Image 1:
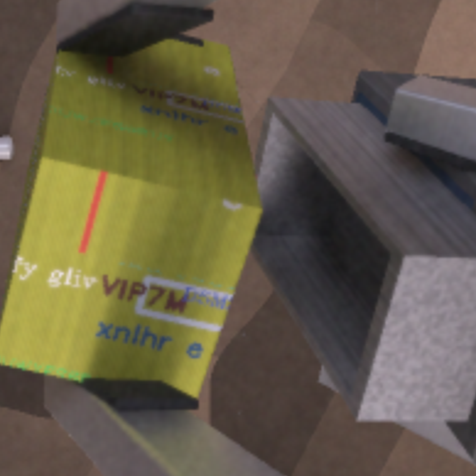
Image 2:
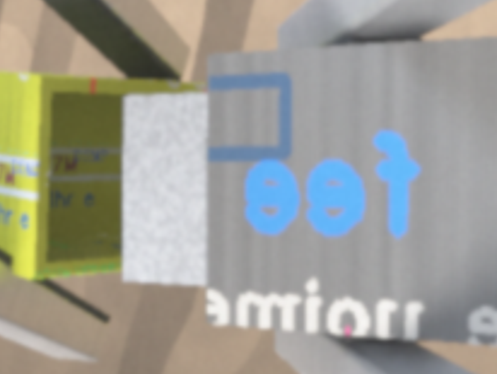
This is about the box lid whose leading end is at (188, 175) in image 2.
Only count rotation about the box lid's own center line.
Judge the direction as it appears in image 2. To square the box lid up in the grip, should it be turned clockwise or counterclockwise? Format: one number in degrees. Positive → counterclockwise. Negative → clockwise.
-27
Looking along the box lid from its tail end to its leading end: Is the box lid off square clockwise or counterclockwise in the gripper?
Clockwise
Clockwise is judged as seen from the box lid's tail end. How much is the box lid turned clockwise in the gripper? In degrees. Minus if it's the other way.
27
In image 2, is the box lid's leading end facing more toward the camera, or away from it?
Toward
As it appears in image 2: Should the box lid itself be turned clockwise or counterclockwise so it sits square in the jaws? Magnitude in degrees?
27 deg clockwise
